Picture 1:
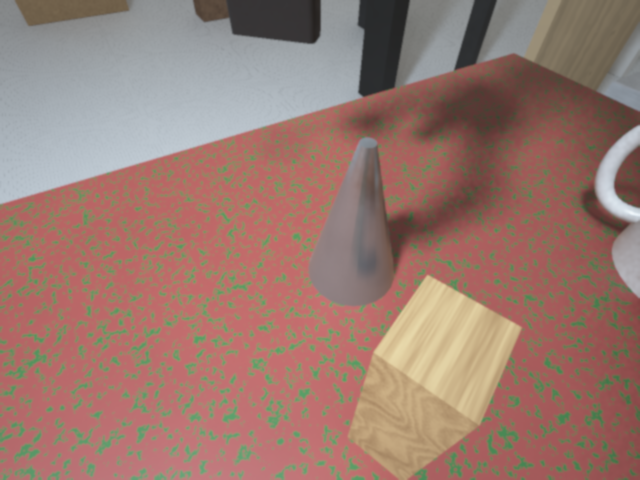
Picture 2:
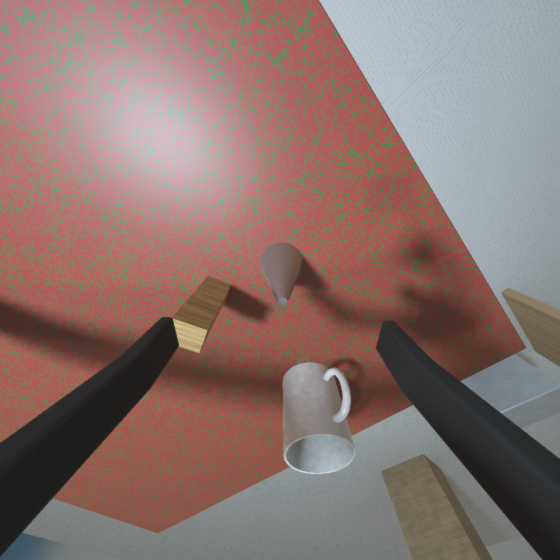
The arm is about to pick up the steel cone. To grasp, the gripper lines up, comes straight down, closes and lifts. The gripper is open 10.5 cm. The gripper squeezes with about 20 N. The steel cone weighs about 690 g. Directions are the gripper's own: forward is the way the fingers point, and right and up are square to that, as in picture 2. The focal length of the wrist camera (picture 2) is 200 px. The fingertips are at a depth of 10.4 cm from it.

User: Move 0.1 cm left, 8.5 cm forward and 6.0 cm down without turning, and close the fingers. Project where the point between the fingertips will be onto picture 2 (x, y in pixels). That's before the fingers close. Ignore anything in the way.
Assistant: (277, 327)

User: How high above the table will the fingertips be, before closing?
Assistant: 7.4 cm

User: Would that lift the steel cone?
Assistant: No

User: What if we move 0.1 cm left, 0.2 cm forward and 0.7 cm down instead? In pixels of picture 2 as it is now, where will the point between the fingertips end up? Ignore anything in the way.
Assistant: (276, 342)

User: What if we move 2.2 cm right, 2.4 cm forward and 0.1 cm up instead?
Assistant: (313, 309)

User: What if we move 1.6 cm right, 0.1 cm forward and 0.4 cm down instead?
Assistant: (307, 339)

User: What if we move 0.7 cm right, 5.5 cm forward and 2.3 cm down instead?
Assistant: (287, 313)

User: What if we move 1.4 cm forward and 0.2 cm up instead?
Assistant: (278, 315)

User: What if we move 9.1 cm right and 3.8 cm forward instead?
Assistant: (409, 300)

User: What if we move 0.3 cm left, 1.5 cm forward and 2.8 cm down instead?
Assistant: (272, 353)
